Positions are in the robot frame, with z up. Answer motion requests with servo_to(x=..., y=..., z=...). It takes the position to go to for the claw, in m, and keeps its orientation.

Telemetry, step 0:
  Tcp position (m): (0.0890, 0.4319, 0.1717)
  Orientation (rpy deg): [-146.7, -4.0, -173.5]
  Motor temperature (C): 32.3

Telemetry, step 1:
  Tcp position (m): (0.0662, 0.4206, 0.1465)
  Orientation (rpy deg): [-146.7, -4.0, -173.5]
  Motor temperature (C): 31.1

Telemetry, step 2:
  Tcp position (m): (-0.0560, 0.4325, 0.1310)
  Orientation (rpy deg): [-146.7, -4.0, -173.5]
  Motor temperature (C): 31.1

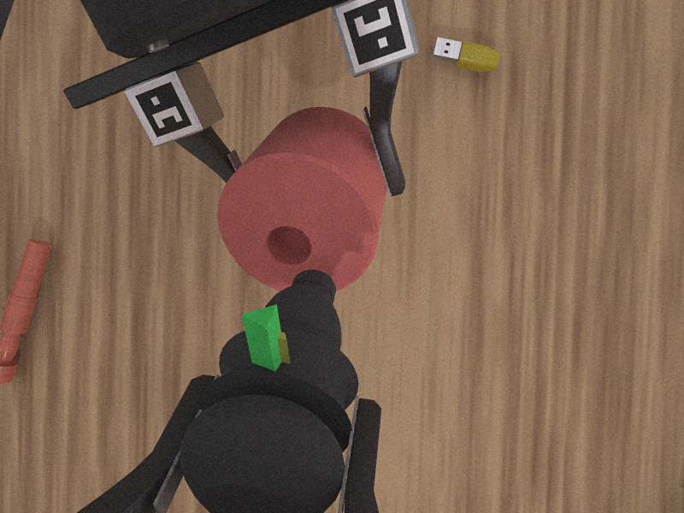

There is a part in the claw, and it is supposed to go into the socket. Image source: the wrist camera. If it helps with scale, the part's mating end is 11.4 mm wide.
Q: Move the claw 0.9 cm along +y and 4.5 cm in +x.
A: servo_to(x=-0.0110, y=0.4415, z=0.1310)
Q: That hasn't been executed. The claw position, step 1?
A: (0.0662, 0.4206, 0.1465)
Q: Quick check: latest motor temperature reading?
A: 31.1 C
